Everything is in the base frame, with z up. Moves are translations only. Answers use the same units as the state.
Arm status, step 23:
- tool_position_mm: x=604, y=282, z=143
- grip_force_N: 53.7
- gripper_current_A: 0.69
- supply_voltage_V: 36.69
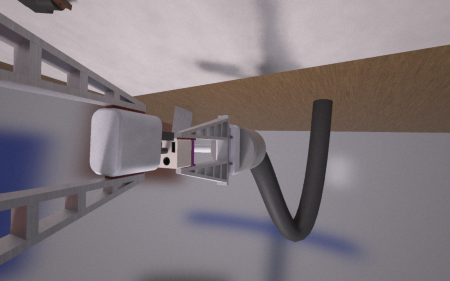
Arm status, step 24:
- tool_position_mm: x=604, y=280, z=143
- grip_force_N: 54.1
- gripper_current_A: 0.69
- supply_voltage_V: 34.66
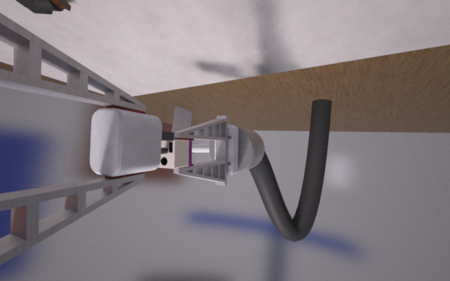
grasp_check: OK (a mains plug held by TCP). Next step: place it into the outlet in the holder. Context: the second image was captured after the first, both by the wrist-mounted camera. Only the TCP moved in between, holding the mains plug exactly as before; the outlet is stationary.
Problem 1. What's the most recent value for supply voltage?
34.66 V
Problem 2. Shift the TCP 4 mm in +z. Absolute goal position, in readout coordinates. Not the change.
x=604, y=280, z=147
